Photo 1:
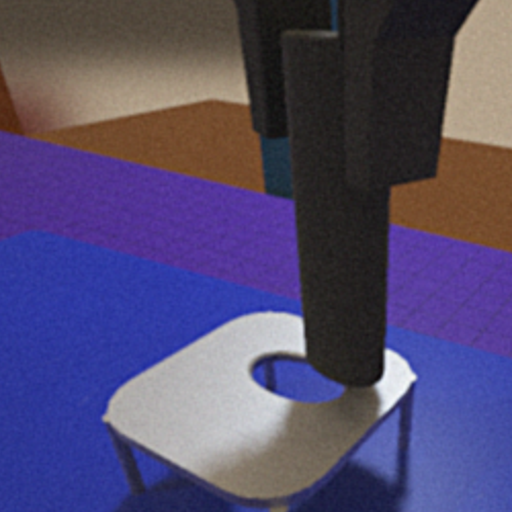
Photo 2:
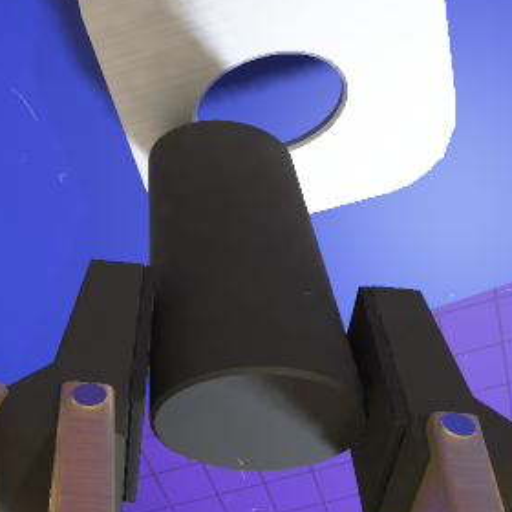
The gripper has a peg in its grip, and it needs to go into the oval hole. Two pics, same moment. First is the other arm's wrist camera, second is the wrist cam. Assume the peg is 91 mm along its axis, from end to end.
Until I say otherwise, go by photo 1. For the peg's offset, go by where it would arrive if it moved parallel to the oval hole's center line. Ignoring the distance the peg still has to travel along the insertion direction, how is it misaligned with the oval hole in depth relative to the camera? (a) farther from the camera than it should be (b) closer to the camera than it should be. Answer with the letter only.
b
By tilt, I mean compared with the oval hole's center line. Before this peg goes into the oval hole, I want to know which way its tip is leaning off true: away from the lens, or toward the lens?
Toward the lens
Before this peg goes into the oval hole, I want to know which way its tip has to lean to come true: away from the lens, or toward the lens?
Away from the lens
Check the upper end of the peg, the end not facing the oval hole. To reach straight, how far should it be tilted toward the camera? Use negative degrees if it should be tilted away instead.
2°
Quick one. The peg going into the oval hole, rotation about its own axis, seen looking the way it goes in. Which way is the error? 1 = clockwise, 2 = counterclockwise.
1
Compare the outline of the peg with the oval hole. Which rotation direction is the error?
Clockwise
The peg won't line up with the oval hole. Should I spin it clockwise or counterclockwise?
Spin it 23° counterclockwise.
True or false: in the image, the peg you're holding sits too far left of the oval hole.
False
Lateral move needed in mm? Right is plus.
-16.1 mm
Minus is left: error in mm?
16.1 mm
